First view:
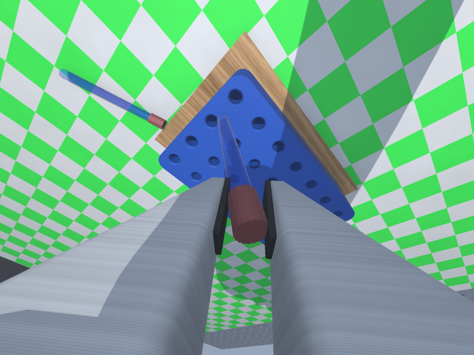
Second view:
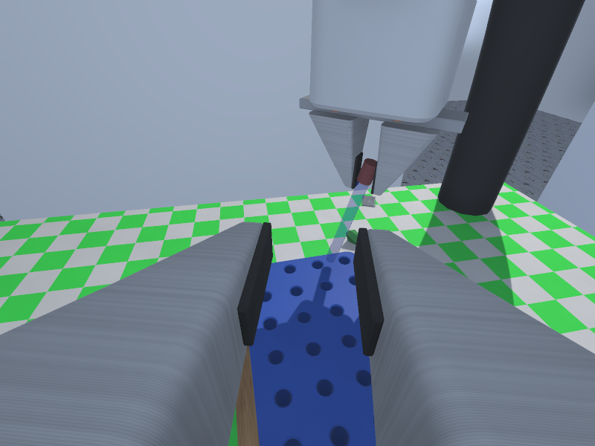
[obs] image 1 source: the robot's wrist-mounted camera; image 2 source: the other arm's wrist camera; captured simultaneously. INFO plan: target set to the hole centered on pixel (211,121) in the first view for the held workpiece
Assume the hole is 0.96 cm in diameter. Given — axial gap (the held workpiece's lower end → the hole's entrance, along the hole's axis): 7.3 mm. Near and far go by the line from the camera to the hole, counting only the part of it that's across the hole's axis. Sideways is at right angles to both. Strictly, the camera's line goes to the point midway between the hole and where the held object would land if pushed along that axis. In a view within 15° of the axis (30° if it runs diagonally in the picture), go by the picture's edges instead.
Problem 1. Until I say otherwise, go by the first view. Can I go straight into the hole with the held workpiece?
No. Tilt the held workpiece's rear end 11° to the left and 7° further from the camera, pivoting on its tip. Move the held workpiece 6.4 mm to the left and 8.5 mm further from the camera. Then guide it straight in.
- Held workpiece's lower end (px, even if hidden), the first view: [222, 119]
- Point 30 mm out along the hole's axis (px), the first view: [201, 137]
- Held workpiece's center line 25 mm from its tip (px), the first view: [226, 132]
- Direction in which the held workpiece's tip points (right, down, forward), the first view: [-0.15, -0.57, 0.81]
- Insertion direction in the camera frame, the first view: [0.08, -0.59, 0.81]
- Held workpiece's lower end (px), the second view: [330, 259]
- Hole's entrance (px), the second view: [317, 264]
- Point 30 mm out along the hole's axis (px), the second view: [319, 237]
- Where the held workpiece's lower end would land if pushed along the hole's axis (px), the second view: [329, 265]
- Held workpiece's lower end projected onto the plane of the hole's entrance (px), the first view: [224, 116]
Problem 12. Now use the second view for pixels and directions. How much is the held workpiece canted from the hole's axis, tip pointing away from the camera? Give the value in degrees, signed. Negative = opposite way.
5
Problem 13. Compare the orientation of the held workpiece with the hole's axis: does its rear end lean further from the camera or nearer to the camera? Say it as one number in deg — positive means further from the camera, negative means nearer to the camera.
-5
